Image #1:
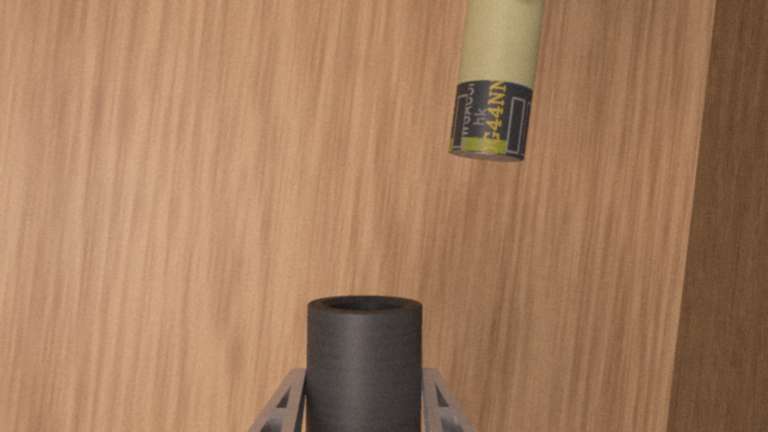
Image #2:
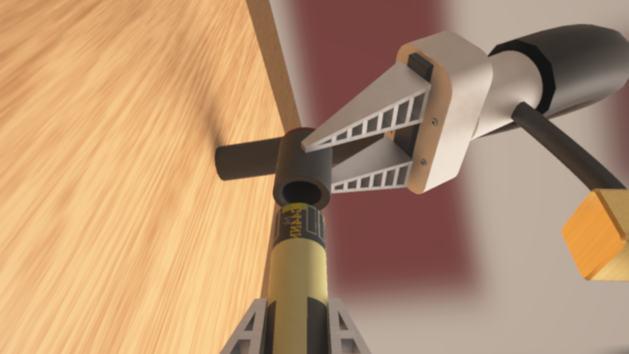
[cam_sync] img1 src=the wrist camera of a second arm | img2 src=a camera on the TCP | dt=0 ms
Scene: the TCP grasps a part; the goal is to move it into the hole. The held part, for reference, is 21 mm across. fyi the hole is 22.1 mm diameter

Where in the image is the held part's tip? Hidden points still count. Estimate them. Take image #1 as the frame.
(485, 157)
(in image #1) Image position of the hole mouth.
(365, 302)
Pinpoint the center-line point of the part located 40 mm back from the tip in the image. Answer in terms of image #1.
(504, 13)
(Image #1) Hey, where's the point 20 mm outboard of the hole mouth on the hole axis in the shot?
(366, 232)
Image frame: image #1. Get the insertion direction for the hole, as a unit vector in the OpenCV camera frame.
[-0.01, 1.00, -0.02]
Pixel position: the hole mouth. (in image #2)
(301, 196)
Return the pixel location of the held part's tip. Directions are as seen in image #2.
(299, 220)
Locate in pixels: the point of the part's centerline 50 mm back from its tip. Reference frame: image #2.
(296, 332)
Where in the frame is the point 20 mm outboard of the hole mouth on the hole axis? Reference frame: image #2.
(298, 225)
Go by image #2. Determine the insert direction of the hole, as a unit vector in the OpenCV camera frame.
[0.05, -0.73, 0.68]
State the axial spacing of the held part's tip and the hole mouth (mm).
41.5 mm
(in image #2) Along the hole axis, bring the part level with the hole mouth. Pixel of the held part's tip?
(305, 152)
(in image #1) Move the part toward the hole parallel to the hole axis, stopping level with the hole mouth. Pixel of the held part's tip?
(484, 305)
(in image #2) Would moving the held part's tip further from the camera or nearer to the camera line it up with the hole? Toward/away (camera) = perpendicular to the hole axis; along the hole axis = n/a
Further
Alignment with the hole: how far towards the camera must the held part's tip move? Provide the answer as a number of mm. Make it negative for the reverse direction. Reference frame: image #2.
-33.4
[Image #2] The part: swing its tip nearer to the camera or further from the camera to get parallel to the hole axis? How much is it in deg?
Nearer, 6 degrees
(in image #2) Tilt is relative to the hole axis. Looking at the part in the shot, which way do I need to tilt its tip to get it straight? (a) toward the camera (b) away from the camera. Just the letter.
a
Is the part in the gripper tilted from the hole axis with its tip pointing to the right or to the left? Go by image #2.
Left
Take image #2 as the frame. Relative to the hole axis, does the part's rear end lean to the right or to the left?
Right
